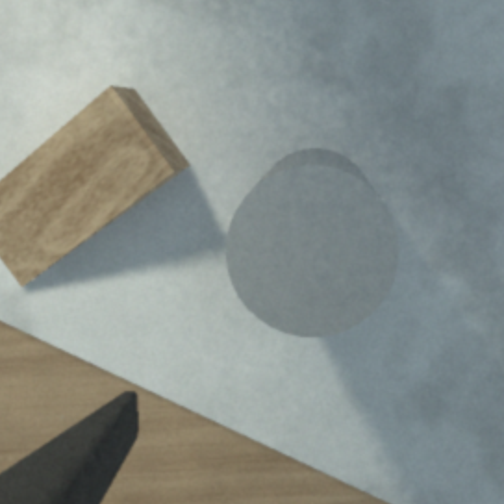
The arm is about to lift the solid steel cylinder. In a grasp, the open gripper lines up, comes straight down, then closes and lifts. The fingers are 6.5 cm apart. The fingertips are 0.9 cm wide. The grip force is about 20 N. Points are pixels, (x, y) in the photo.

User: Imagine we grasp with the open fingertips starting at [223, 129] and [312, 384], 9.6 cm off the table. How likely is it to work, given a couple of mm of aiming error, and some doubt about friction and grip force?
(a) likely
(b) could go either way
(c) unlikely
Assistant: b
